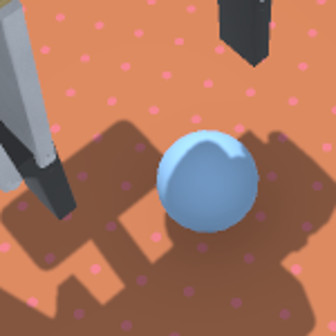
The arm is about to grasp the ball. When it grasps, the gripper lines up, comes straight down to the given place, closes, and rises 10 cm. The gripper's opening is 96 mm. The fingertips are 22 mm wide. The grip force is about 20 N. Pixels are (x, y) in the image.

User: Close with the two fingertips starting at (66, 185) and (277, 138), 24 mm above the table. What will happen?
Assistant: It's held firmly, and lifts cleanly.
